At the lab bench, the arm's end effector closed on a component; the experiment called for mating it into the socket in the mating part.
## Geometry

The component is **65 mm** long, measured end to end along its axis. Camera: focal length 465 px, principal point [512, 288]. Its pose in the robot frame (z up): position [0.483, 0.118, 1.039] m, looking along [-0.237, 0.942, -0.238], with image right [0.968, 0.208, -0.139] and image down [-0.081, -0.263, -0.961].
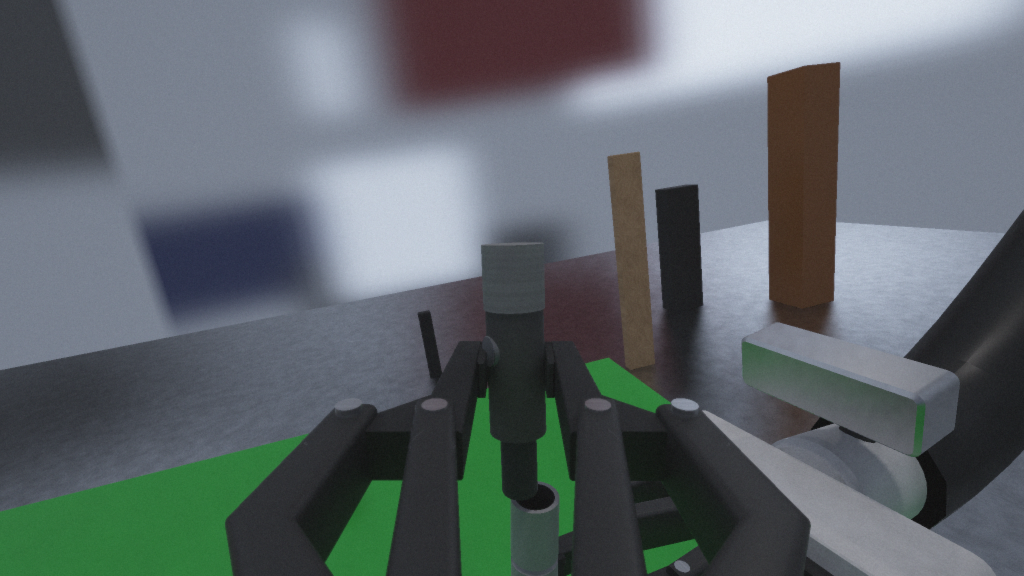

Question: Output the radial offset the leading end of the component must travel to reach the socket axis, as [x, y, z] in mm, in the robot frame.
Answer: [3.5, 2.9, -0.6]
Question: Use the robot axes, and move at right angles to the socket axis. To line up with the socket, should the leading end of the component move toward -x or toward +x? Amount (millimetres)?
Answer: 3.5 mm +x
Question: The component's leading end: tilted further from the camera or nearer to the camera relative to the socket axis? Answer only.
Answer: Nearer
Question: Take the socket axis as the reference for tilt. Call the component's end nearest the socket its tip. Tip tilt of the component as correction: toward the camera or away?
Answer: As correction, the tip should be tilted 5.3° away from the camera.
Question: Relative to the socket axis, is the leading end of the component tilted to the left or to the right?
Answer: Right
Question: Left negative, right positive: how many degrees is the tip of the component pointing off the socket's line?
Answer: 1.8°
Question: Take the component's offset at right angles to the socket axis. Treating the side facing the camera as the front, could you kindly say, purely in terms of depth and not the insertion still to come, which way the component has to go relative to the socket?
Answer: Toward the back
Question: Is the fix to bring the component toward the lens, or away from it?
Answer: Away from the lens, 2.3 mm.
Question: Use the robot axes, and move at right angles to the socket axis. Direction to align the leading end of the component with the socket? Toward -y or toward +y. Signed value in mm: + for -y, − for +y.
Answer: -2.9
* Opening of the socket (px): [534, 496]
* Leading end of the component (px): [520, 490]
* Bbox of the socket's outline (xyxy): [515, 483, 554, 510]
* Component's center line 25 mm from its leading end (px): [517, 399]
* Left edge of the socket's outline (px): [515, 496]
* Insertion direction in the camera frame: [0.00, 0.97, 0.23]
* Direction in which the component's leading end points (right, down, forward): [0.03, 0.99, 0.14]
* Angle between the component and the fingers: 95.4°
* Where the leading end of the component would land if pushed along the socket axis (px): [520, 501]
